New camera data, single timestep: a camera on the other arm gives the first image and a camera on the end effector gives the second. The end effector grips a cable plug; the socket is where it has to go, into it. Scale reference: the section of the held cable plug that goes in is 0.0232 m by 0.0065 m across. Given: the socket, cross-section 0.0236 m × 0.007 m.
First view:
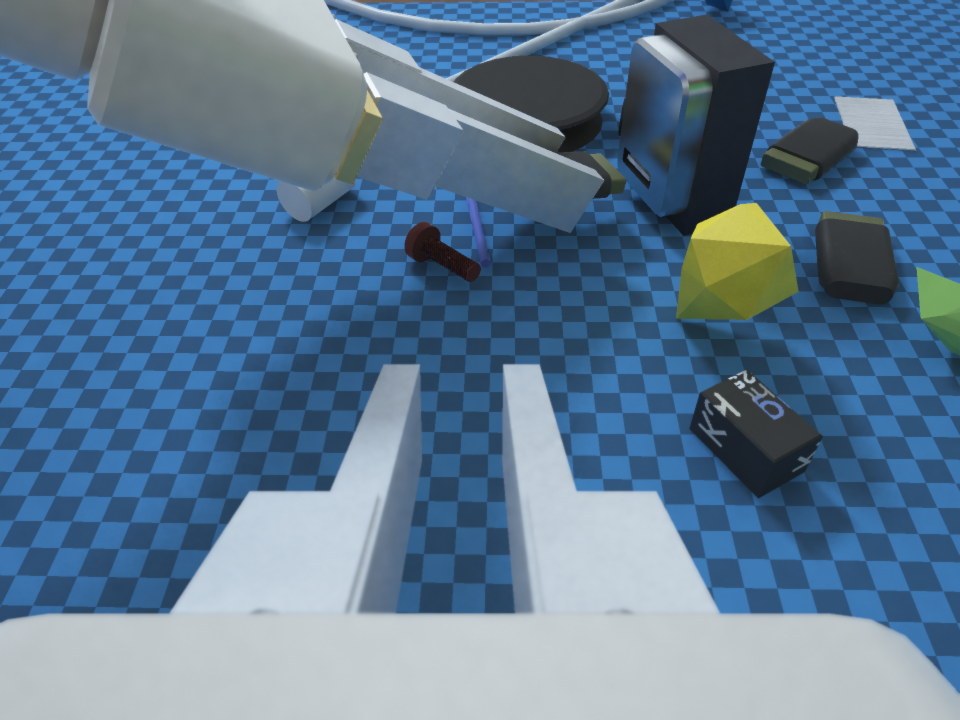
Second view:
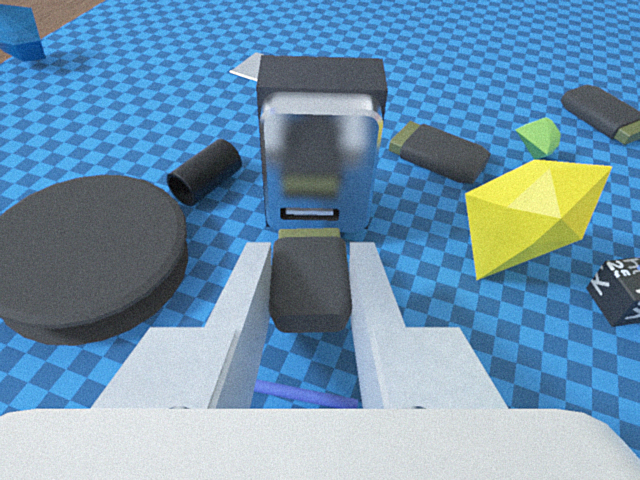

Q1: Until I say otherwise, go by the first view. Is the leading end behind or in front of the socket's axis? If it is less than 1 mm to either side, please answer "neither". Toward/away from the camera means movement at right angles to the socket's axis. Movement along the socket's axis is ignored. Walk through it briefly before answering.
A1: The first view: leading end at (611,173), socket at (636,167)
The second view: leading end at (309,234), socket at (309,214)
Let g be the gap along the axis, d the offset away from the first view's camera, and s the offset downward in the first view
s ≈ 0.0 mm
In the first view it looks 10.1 mm out along the axis: 0.89 g + 0.45 d = 10.1
In the second view it looks 0.0 mm across the axis (right is positive): -0.82 d + 0.58 s = 0.0
Solving: g = 11.3 mm, d = 0.0 mm
=> neither
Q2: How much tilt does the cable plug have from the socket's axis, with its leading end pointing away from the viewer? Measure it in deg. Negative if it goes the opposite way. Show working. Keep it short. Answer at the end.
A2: If it were straight, the cable plug would be seen about 65° from end-on
It's seen about 58° from end-on
Its rear end leans 65 - 58 = 7° toward the viewer, so its leading end points away from the viewer
=> 7
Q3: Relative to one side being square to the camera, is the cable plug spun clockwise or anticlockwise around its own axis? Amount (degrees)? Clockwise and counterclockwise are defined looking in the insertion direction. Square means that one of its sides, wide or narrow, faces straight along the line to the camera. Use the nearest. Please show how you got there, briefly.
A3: Across its leading end, its midline runs from (609,180) to (613,165)
Square to the camera, that would run from (611,181) to (611,164)
So it's rolled about 30° clockwise
=> 30° clockwise
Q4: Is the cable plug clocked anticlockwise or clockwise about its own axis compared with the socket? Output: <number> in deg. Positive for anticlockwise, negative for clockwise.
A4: 2
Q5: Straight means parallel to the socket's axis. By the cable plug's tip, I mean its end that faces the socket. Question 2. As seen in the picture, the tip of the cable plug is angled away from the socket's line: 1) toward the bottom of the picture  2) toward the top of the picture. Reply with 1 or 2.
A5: 1
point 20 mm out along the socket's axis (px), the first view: (591,177)
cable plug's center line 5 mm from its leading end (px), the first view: (600,173)
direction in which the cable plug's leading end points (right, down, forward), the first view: [0.93, -0.14, 0.34]
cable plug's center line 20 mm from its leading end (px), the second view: (309,269)
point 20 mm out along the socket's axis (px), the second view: (309,252)
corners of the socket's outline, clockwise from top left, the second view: (279,207), (339,208), (338,221), (280,219)
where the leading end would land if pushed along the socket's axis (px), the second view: (309,214)
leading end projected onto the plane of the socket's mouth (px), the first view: (636,167)
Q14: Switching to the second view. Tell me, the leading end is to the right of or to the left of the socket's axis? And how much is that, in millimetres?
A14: 0.0 mm
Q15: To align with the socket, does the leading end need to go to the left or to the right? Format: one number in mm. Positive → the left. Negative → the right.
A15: 0.0
